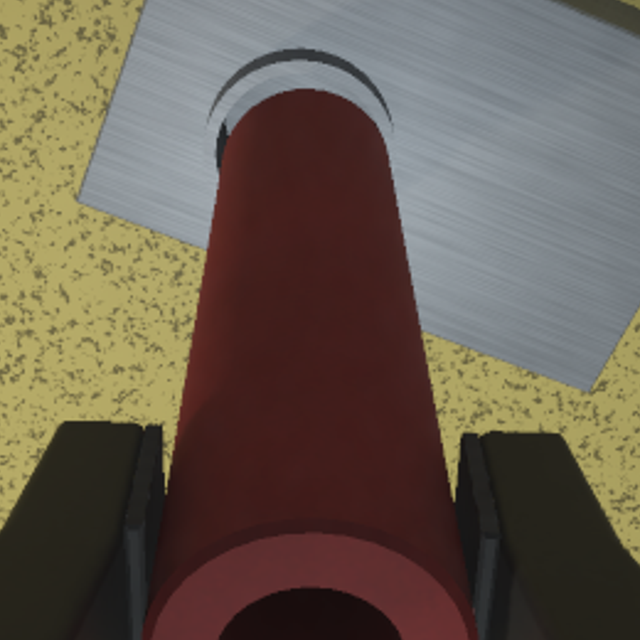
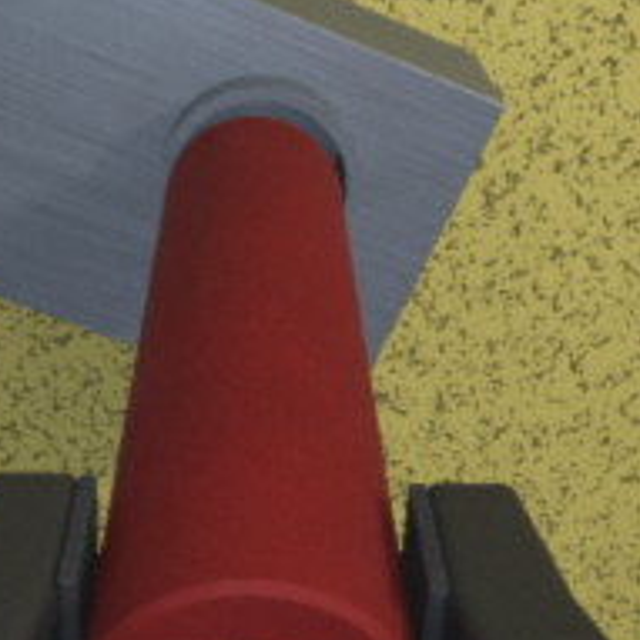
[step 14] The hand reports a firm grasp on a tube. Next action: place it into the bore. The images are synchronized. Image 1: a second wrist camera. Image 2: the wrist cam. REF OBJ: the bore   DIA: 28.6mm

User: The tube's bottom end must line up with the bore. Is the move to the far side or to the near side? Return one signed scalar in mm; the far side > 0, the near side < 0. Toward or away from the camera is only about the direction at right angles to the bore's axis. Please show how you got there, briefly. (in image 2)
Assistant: Image 2: tip at (253, 201), bore at (260, 187)
Image 1: tip at (305, 171), bore at (299, 156)
Let g be the gap along the axis, d the offset away from image 2's camera, and s the offset to the right in image 2
s ≈ -1.1 mm
In image 2 it looks 2.3 mm out along the axis: 0.32 g + 0.95 d + 0.01 s = 2.3
In image 1 it looks 2.4 mm out along the axis: 0.32 g - 0.95 d + 0.03 s = 2.4
Solving: g = 7.4 mm, d = -0.1 mm
Final answer: 0.1
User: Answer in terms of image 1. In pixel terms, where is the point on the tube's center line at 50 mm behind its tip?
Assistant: (306, 297)
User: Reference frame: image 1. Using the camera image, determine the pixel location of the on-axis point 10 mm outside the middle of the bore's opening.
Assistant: (299, 176)
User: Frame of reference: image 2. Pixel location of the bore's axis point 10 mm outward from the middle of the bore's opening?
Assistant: (260, 208)
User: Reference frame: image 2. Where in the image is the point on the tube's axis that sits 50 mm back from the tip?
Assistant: (252, 337)
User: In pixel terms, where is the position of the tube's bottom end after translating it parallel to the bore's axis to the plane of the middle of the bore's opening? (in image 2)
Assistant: (253, 186)
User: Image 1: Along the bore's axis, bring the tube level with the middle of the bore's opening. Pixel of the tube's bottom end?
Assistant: (305, 157)
